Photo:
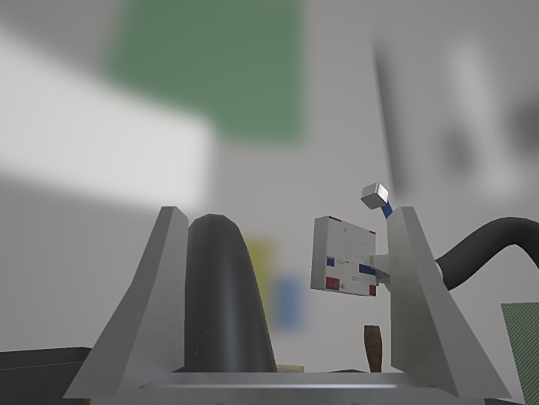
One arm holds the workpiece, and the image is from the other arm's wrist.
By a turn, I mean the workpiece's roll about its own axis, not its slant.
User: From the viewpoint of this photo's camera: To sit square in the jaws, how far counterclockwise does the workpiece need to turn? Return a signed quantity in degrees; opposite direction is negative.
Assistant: 5
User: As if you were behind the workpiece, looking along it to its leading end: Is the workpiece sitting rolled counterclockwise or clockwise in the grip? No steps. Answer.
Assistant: counterclockwise
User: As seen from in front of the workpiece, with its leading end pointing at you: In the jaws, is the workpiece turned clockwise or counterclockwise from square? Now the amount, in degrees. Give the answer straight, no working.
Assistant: clockwise, 5°
